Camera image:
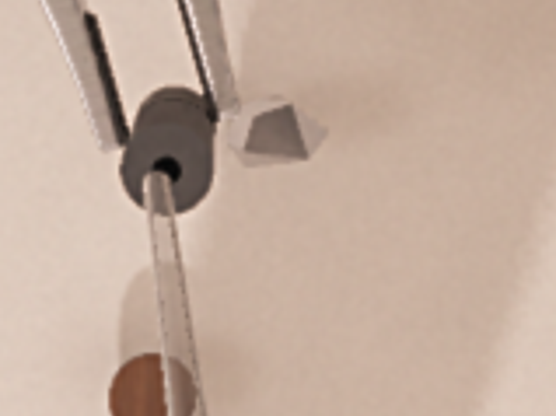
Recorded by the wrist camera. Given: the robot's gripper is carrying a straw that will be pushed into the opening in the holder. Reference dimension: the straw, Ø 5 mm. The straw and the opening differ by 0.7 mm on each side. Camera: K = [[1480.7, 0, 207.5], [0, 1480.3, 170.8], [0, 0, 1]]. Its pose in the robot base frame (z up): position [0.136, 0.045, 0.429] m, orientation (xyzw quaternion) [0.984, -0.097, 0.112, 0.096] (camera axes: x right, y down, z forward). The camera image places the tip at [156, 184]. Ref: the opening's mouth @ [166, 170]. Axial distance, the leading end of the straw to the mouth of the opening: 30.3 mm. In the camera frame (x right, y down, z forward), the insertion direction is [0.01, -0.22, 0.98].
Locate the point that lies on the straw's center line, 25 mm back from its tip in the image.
[162, 227]
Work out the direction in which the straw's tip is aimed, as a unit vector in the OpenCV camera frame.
[-0.07, -0.29, 0.95]
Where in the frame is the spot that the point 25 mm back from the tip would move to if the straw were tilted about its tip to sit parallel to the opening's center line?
[149, 216]
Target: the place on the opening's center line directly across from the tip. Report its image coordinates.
[160, 204]
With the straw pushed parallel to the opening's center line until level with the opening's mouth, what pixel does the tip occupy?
[163, 151]
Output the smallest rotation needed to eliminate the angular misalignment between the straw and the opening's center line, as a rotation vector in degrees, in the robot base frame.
[-5, -4, -1]
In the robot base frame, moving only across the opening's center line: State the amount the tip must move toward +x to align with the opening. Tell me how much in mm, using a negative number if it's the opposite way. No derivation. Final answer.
0.0
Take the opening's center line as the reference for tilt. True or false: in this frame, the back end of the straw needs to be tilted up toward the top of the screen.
True
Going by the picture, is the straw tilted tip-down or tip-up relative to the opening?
tip-up
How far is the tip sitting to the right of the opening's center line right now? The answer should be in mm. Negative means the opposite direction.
-0.7
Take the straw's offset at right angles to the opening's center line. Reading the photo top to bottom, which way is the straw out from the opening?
Toward the top
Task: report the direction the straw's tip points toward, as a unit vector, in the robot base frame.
[0.18, 0.09, -0.98]
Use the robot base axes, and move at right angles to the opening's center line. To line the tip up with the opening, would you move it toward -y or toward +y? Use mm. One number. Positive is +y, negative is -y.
-4.1
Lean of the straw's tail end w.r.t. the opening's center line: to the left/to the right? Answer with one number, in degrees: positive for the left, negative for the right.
-5
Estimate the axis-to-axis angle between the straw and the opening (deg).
7°
